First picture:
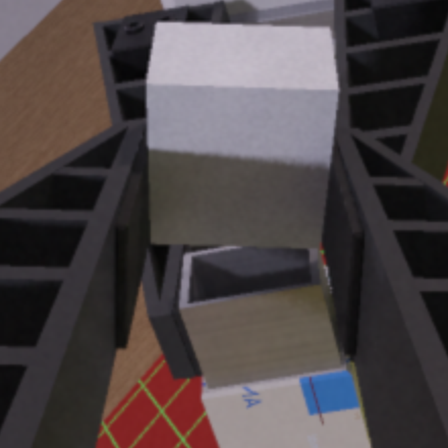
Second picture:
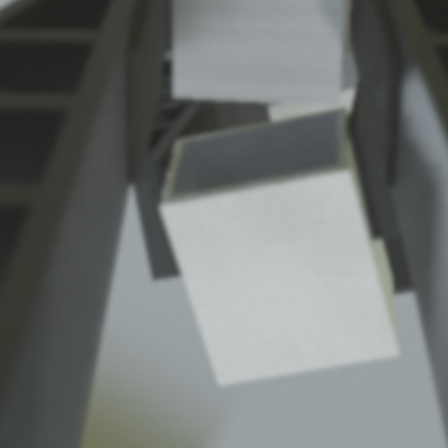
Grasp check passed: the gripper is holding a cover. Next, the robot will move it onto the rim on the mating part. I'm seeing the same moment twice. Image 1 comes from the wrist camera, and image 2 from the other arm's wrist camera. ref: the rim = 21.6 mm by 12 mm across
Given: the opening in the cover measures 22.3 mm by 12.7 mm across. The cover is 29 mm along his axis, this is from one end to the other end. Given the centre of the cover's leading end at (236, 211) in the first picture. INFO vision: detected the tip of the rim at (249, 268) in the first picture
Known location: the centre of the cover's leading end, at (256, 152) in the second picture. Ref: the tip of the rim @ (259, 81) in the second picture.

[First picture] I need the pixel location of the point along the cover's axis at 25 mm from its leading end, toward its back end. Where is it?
(242, 77)
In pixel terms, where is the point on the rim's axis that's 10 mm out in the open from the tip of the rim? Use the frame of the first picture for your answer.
(233, 218)
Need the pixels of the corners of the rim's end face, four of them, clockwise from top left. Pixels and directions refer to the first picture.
(184, 254), (315, 230), (320, 284), (178, 308)
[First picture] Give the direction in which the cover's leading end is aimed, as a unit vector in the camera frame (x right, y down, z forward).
[-0.04, 0.84, 0.54]
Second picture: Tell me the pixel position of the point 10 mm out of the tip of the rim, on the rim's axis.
(258, 149)
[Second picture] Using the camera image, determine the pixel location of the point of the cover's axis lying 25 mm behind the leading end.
(302, 306)
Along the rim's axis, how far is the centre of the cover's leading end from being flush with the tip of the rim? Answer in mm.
8.7 mm
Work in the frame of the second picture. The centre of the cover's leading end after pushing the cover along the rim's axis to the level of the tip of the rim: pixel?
(257, 92)
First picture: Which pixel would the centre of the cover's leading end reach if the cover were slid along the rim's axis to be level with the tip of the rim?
(249, 253)
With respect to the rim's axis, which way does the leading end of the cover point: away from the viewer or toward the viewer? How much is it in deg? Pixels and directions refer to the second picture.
Toward, 4°
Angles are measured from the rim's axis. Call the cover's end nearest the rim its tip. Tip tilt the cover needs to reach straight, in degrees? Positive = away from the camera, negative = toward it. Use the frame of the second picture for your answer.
+4°
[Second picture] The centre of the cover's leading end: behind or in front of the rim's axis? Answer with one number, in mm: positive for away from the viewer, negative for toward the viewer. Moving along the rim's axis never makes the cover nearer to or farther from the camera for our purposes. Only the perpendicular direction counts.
-3.3
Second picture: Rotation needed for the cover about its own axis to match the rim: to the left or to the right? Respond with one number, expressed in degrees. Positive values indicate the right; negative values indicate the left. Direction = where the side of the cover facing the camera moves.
0
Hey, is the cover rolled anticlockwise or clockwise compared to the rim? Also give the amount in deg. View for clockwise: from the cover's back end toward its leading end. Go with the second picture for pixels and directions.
0°
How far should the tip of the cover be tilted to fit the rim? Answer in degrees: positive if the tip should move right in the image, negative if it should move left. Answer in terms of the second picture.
+16°
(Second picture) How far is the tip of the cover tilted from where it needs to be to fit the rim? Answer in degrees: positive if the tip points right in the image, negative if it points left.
-16°
